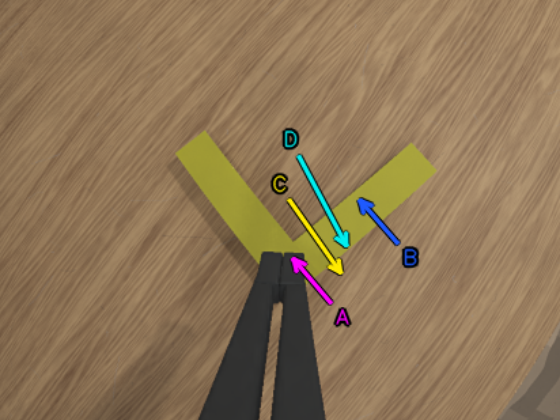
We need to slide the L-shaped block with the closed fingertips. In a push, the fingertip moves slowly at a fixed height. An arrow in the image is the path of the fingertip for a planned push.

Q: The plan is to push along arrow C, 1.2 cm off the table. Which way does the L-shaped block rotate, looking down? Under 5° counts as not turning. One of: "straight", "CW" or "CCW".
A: straight
